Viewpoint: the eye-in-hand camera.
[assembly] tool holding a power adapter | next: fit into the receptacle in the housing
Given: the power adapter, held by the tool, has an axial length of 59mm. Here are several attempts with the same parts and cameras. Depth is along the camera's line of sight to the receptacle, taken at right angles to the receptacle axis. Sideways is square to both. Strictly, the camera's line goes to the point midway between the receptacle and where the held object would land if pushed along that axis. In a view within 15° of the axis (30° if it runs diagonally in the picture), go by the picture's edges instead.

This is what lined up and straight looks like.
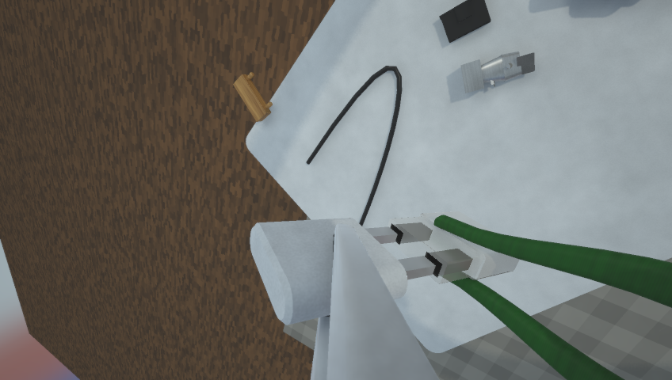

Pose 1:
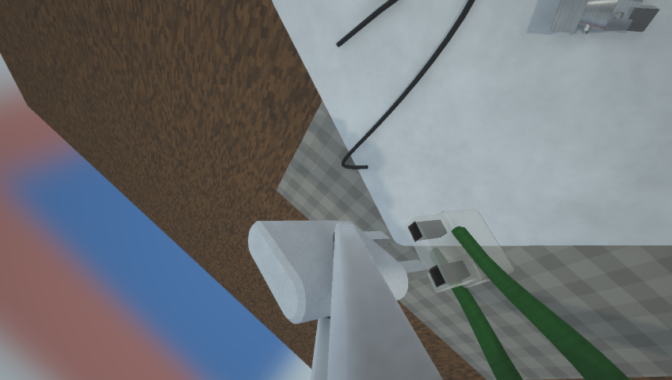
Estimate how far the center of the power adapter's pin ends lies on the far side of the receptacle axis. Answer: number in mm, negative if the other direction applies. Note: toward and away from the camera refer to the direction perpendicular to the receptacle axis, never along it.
-5.4
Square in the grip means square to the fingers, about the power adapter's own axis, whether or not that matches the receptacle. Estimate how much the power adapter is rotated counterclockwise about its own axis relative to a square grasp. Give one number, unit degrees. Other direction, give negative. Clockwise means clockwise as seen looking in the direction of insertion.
0
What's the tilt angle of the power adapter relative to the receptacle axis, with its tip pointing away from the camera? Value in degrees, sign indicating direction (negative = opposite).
7
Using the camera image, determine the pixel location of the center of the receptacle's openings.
[425, 253]

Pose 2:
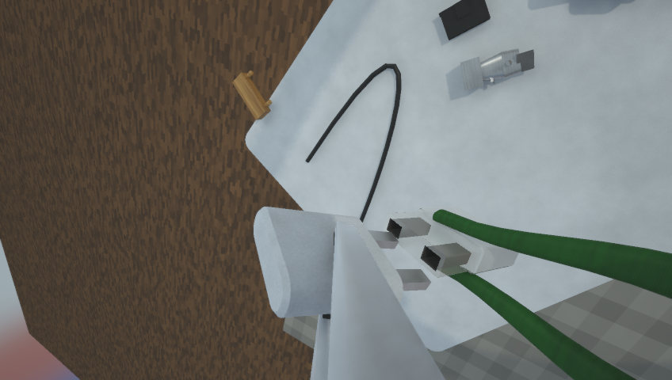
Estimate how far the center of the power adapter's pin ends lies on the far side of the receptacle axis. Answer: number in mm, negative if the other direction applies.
2.0
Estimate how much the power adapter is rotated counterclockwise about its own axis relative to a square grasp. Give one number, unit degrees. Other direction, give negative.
-9
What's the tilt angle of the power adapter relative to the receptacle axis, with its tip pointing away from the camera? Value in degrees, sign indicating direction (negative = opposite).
3
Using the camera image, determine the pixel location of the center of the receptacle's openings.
[410, 242]

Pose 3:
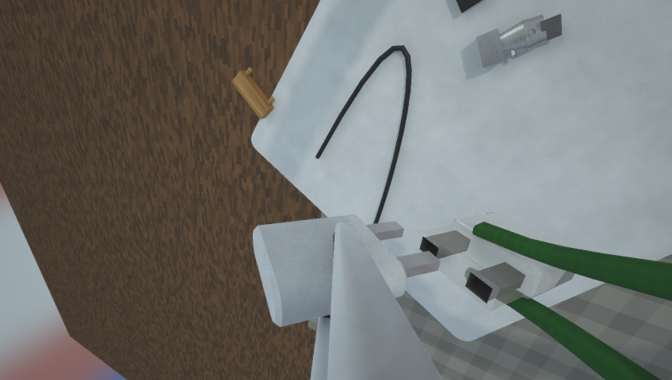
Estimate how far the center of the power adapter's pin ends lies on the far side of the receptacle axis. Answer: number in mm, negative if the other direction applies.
12.2
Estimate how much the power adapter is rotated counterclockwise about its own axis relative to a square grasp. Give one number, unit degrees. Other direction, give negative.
-1
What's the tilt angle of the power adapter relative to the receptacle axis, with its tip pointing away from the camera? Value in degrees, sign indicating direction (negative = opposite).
-4
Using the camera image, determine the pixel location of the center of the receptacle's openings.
[451, 266]

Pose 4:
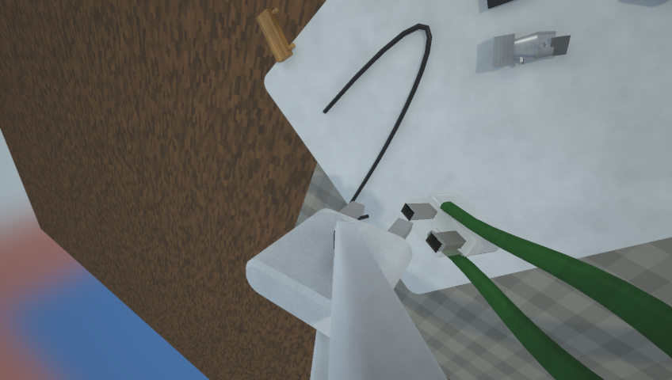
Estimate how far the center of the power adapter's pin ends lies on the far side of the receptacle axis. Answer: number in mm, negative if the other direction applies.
-7.4
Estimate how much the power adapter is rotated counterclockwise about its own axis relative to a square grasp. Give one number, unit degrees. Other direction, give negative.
3
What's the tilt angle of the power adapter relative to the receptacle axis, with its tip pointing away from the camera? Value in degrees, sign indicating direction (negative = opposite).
23
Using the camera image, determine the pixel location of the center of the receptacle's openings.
[419, 226]

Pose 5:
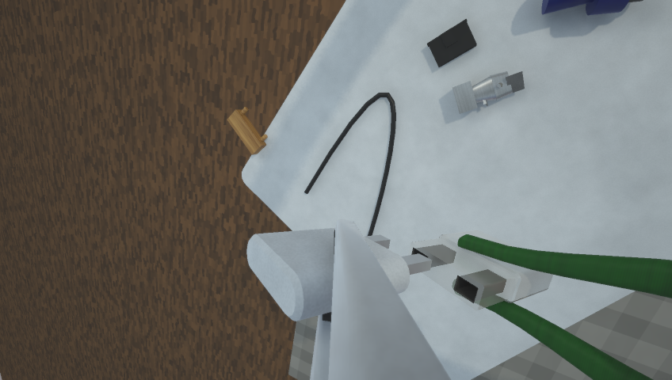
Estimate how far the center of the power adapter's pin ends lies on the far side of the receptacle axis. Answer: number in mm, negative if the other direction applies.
11.9
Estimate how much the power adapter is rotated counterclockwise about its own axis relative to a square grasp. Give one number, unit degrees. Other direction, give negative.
11
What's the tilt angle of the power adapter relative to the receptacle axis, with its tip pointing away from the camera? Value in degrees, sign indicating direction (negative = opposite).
3
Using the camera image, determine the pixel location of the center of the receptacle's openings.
[440, 272]

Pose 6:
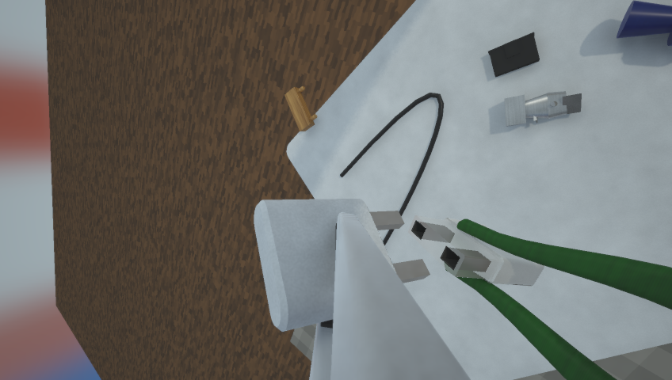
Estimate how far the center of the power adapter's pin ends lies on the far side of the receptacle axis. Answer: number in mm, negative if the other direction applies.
-2.5
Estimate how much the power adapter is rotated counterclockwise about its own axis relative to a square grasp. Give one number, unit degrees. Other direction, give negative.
-29
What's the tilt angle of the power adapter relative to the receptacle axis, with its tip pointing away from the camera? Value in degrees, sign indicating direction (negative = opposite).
5
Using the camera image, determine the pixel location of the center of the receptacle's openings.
[432, 242]

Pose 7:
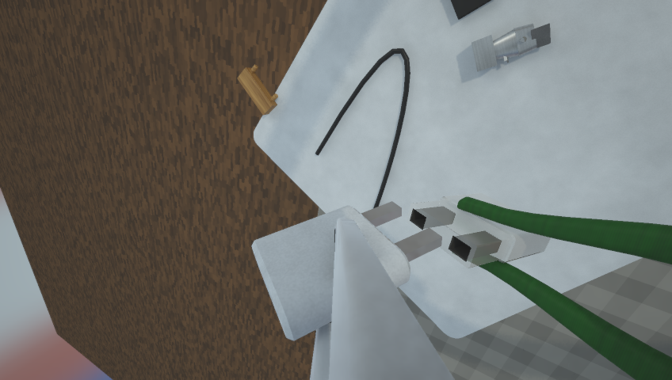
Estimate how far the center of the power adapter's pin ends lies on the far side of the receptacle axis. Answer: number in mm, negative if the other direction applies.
1.5
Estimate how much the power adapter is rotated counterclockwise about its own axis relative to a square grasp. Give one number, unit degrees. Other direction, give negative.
0
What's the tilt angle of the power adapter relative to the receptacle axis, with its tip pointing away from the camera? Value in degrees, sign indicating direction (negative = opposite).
-10
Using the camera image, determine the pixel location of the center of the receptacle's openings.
[436, 232]
